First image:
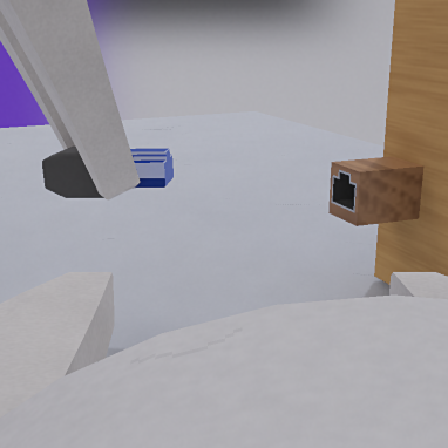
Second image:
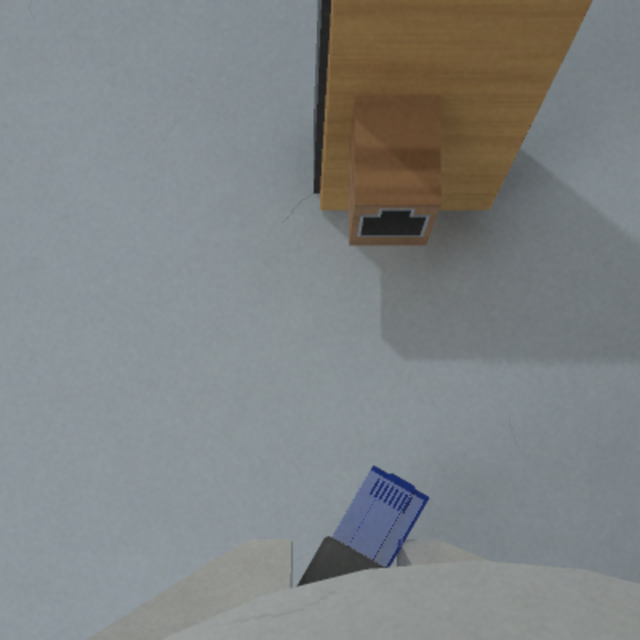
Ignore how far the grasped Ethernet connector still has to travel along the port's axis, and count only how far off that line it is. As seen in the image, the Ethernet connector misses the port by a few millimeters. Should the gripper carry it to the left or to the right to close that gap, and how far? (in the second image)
To the left, 1.0 mm

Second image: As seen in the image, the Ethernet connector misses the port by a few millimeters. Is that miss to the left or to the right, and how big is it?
To the right, 1.0 mm

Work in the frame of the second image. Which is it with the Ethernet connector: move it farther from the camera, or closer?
Move it farther from the camera, 11.0 mm.

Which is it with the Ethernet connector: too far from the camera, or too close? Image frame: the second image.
Too close to the camera, 11.0 mm.

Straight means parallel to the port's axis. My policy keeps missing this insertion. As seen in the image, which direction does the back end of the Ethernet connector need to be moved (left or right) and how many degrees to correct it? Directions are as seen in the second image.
Right, 30 degrees
